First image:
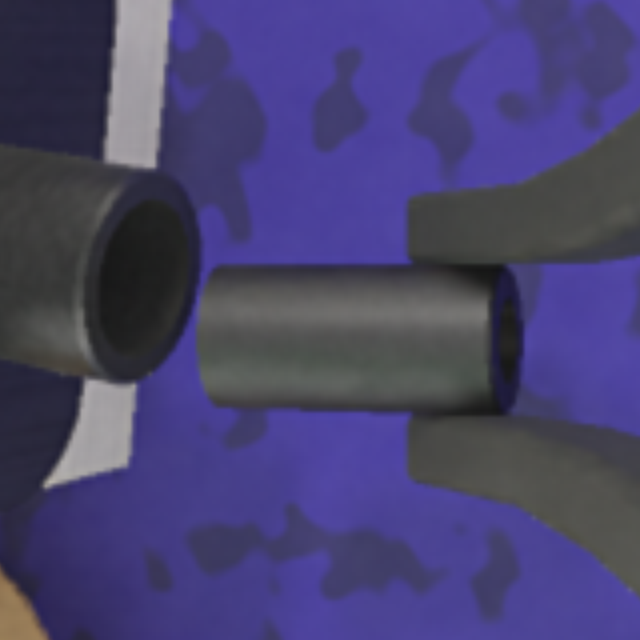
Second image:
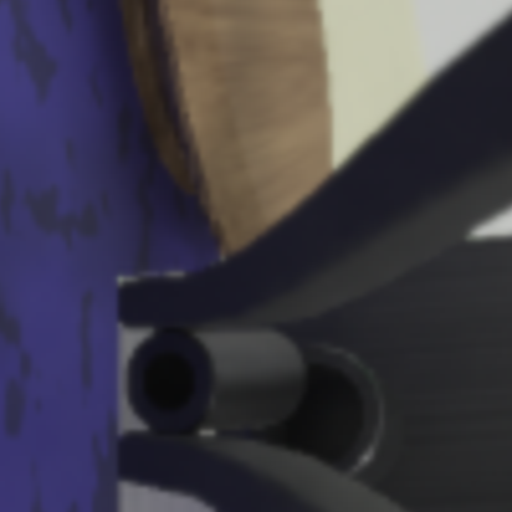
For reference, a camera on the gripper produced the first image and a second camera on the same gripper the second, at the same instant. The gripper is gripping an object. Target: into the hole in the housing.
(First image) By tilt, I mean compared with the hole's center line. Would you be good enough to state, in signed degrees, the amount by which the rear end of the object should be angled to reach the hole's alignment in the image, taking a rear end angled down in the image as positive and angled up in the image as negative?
+10.1°
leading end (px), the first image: (222, 336)
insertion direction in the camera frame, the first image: [-0.81, -0.15, 0.57]
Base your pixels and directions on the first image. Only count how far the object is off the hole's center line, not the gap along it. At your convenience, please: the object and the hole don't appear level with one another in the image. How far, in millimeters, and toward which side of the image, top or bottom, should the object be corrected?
Toward the top, 3 mm
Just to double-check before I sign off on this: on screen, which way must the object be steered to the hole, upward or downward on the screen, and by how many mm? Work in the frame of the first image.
Upward, 3 mm
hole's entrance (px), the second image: (313, 415)
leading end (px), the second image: (262, 378)
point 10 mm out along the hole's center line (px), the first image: (273, 303)
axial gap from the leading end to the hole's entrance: 4 mm
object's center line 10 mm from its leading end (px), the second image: (216, 380)
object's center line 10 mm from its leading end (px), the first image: (365, 338)
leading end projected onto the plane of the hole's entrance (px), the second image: (271, 383)
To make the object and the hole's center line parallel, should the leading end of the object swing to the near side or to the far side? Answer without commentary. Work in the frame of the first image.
far side
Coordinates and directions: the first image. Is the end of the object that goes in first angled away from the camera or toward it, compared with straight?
toward
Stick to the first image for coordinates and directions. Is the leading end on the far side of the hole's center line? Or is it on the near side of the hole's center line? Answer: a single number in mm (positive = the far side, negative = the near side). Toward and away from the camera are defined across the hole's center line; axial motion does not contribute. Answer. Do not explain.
5
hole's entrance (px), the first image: (144, 278)
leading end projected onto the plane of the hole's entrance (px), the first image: (175, 326)
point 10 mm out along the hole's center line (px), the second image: (291, 403)
